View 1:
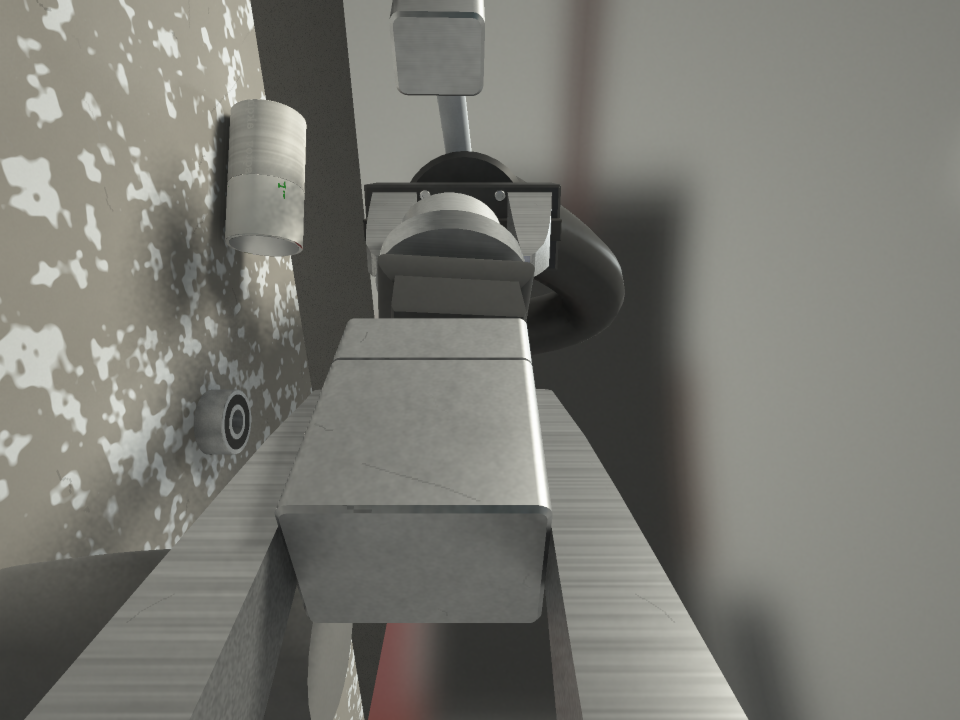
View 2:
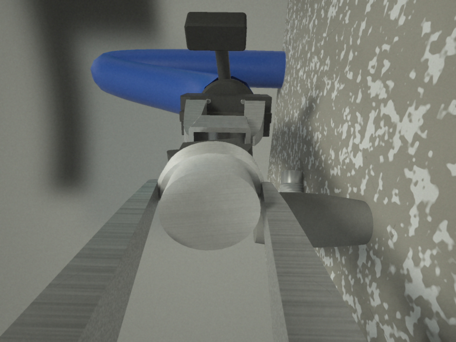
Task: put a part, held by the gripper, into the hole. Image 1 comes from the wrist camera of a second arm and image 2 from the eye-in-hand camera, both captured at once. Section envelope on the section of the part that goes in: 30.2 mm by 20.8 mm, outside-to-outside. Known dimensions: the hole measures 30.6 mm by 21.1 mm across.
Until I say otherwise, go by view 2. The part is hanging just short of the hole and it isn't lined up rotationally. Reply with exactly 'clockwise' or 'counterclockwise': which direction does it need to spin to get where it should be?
clockwise
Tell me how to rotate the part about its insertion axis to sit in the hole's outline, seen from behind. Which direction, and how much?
Clockwise, 5 degrees
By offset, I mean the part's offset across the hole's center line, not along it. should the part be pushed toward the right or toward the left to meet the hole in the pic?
toward the right
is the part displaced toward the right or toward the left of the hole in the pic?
toward the left
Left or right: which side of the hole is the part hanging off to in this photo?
left
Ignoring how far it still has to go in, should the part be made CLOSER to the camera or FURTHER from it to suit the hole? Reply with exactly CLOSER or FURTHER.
CLOSER
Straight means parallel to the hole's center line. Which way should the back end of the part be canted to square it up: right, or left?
It should be canted left.
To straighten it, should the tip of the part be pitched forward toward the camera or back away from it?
The tip should be pitched forward toward the camera.
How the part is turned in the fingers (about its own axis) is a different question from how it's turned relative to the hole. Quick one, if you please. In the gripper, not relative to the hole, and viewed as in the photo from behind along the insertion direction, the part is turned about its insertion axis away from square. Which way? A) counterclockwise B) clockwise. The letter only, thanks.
A
